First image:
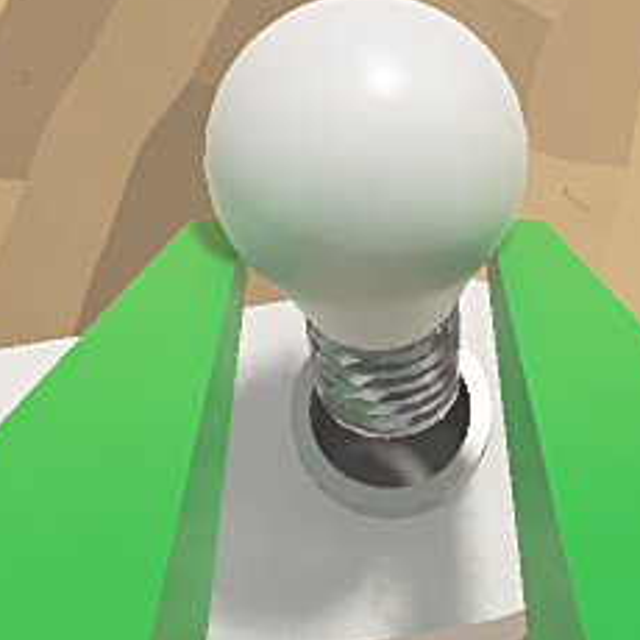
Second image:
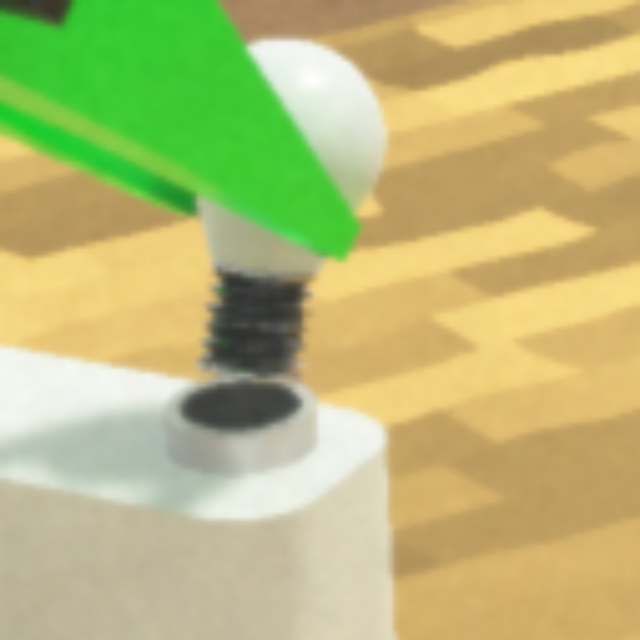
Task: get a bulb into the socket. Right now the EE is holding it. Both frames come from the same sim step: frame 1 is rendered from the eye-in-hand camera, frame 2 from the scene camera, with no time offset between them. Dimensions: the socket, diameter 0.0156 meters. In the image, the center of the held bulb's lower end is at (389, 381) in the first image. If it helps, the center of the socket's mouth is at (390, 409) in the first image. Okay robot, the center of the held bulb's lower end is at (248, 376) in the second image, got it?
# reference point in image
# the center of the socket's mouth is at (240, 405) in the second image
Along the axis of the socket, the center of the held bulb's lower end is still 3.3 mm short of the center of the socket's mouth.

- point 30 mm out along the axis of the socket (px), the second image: (226, 181)
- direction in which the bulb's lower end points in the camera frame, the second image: [-0.15, 0.99, 0.07]
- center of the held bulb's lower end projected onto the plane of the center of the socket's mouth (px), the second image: (249, 400)
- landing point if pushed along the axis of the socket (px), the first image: (390, 391)
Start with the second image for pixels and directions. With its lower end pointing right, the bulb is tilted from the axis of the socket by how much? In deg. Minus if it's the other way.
-12
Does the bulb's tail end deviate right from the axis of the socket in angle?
yes
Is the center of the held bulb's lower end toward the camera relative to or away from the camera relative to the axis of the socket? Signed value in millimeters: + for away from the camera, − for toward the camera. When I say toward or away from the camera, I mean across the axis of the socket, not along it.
1.4
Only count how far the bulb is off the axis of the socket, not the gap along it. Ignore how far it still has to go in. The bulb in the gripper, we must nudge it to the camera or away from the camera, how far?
To the camera, 1.4 mm.
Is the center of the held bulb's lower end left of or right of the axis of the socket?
right
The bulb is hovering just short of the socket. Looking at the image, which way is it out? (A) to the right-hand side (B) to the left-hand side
A
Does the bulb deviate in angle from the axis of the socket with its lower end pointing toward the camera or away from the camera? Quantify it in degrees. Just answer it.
toward, 17 degrees
